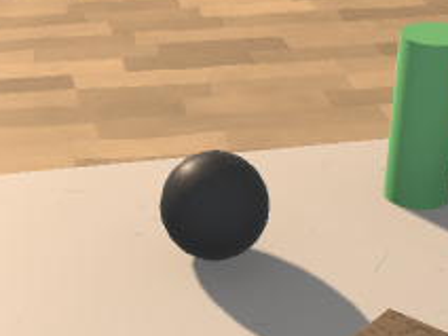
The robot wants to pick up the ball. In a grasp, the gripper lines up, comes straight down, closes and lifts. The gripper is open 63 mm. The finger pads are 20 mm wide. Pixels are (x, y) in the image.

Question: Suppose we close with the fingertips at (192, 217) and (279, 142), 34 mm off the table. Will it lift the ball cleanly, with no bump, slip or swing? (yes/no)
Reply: no
